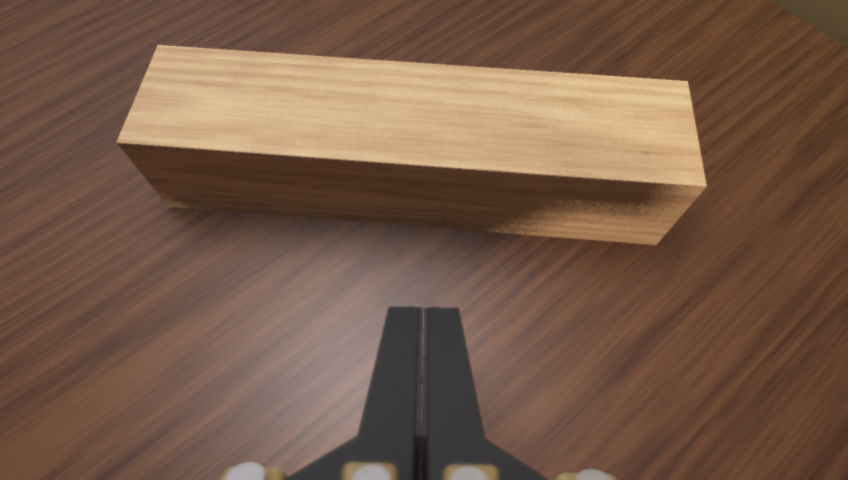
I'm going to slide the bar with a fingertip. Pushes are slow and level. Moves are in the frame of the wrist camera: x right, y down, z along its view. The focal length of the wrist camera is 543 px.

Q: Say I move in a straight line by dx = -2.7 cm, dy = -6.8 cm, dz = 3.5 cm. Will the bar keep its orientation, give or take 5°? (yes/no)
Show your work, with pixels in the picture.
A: The push goes from [422, 355] to [321, 76].
In the picture, it goes mostly up.
The center of mass is at [413, 147]. Projected to the push's height, it's at [413, 125].
The push's line passes left of the center of mass.
Pushing up, left of the center of mass, turns it clockwise.
Answer: no

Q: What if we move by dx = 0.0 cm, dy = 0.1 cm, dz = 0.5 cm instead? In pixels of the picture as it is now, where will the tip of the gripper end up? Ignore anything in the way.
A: [422, 353]

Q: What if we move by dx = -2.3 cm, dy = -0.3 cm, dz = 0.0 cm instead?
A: [311, 342]
